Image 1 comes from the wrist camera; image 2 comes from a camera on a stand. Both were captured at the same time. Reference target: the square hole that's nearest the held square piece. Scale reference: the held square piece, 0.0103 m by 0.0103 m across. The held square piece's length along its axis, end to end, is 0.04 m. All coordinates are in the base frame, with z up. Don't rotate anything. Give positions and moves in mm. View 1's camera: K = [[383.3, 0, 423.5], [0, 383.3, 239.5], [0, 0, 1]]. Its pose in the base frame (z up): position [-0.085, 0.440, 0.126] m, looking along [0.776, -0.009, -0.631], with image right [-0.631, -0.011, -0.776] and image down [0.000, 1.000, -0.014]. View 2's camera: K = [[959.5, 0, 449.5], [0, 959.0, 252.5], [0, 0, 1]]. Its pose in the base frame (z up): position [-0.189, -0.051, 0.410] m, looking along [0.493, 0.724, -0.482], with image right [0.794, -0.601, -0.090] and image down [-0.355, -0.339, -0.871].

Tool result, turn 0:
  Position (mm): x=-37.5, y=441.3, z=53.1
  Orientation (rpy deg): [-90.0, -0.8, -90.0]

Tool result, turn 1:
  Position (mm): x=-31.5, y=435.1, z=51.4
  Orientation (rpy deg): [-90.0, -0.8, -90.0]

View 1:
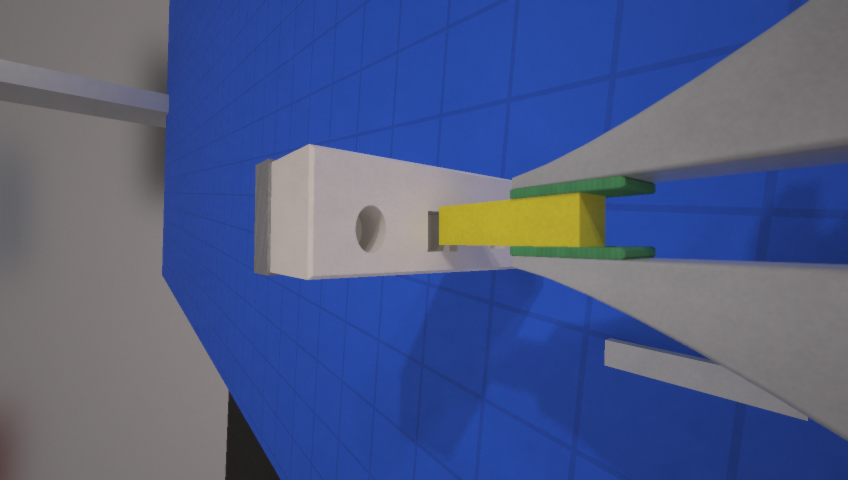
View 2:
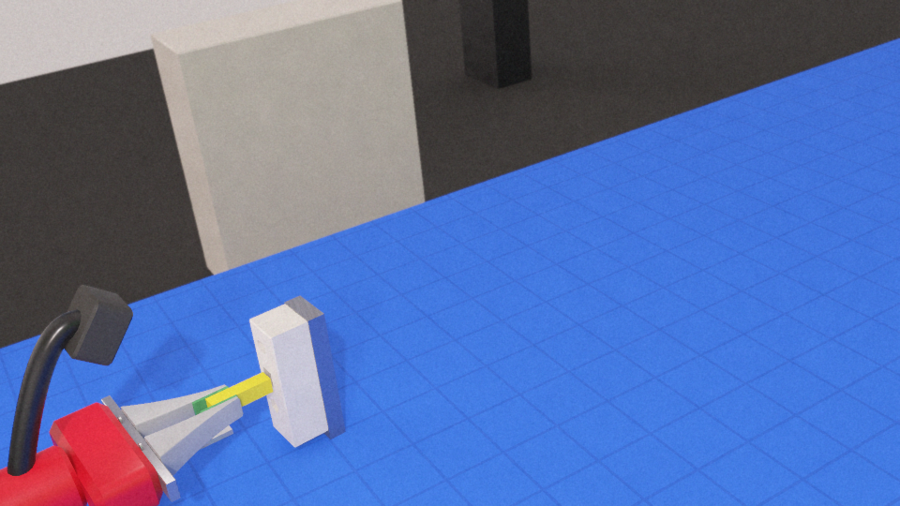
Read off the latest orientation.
[-90.0, -0.8, -90.0]

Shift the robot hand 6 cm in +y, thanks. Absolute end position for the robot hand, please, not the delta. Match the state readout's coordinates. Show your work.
Now at x=-31.5, y=435.1, z=51.4
Move by x=0.0, y=60.0, z=0.0
x: -31.5 + 0.0 = -31.5
y: 435.1 + 60.0 = 495.1
z: 51.4 + 0.0 = 51.4
=> x=-31.5, y=495.1, z=51.4
